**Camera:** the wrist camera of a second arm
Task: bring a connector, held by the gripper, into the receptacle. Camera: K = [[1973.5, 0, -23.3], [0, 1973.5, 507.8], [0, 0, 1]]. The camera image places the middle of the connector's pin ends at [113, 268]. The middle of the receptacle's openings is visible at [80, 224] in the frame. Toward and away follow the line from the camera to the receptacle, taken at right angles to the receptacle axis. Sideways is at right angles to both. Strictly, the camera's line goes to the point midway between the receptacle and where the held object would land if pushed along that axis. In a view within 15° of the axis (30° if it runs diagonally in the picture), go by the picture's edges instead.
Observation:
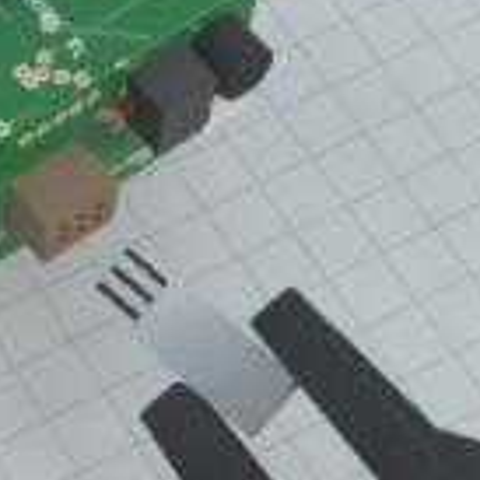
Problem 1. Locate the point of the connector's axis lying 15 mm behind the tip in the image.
[209, 351]
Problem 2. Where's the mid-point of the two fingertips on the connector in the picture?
[226, 361]
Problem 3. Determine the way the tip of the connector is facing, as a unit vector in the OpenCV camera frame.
[-0.73, -0.67, 0.18]
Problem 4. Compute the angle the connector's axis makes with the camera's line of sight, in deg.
78
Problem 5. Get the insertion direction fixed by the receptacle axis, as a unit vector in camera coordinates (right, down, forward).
[-0.60, -0.74, 0.32]
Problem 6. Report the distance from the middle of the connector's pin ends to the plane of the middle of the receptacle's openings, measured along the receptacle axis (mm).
6.9
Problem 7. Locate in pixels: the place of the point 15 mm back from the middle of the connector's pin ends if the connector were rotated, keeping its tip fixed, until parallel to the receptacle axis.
[194, 359]
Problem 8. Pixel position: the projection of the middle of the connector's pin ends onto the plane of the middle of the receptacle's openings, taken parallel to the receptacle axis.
[77, 227]
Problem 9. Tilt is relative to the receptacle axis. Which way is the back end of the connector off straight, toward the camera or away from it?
Away from the camera, by 9°.
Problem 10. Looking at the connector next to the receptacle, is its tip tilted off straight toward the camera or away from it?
Its tip is tilted off toward the camera.
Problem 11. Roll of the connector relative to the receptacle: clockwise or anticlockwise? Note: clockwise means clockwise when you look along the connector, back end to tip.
anticlockwise
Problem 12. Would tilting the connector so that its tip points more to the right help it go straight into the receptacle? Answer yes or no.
yes
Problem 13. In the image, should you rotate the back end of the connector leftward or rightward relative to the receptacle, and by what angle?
Leftward, 7°
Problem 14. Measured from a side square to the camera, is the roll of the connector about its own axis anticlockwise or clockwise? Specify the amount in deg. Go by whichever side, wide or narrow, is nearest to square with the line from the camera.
Hard to tell from this view: probably between 7 deg clockwise and 25 deg anticlockwise. A closer look or another angle would help.
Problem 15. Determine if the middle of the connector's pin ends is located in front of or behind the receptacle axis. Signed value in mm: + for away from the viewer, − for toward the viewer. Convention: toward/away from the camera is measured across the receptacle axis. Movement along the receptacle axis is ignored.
0.4
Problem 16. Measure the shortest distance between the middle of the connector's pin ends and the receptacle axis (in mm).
0.6
